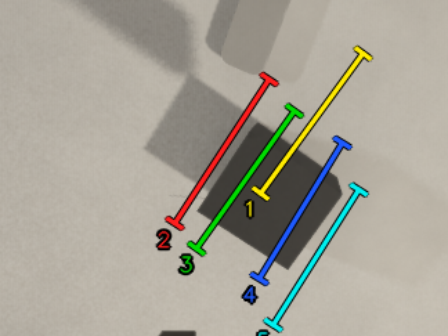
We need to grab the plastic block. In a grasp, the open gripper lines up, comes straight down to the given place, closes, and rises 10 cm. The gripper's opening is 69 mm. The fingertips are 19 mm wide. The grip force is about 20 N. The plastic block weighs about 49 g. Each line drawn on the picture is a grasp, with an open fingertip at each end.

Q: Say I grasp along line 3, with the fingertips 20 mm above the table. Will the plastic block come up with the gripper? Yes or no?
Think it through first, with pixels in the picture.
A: Open fingertips: [196, 248] and [294, 110]
Way in: clear.
The fingers overlap it by 17 mm from their tips.
Width at the pads: 36 mm
Once gripped, the pads press on it head-on.
Weight: about 49 g
Center of mass: [272, 192], 14 mm horizontally from the middle of where it's gripped
The pads can hold that.
Answer: Yes
